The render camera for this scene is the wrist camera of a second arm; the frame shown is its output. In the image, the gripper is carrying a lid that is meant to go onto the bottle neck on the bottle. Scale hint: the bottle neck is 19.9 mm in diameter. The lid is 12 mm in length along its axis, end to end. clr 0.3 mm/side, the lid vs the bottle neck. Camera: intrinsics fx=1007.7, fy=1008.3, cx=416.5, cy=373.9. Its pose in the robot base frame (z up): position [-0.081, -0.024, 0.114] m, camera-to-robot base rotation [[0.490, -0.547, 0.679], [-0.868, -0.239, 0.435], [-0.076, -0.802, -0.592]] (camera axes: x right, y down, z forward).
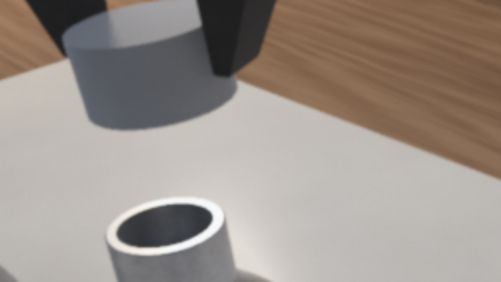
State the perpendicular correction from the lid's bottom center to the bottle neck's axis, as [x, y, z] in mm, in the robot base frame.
[-4.9, 1.2, 0.0]

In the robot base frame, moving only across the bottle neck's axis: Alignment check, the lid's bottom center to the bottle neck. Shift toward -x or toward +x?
-x

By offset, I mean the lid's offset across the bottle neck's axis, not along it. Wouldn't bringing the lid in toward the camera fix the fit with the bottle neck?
Yes

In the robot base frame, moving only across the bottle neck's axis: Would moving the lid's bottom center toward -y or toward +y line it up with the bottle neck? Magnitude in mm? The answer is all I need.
1.2 mm +y

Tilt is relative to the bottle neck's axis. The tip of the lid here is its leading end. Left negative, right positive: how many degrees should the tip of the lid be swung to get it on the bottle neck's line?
-2°

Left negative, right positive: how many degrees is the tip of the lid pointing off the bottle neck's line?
2°

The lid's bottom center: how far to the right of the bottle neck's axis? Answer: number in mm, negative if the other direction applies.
4.4

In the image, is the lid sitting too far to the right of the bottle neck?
Yes

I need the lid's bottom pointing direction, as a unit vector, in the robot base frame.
[0.01, -0.05, -1.00]

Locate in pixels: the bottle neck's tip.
x=165, y=224

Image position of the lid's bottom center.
x=163, y=101

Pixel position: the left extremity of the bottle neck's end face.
x=104, y=237

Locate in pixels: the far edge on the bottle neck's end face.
x=159, y=199

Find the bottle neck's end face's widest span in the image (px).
122

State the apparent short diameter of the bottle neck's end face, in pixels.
53

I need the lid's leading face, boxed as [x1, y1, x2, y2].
[88, 74, 238, 131]

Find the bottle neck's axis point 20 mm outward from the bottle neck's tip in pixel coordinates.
x=136, y=108

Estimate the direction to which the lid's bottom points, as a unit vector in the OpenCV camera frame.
[0.12, 0.81, 0.57]

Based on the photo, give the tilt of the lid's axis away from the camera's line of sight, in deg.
72

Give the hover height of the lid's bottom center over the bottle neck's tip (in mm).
19.4

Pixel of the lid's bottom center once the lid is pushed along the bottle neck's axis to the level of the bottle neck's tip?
x=189, y=213

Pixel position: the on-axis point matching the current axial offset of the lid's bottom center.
x=136, y=112
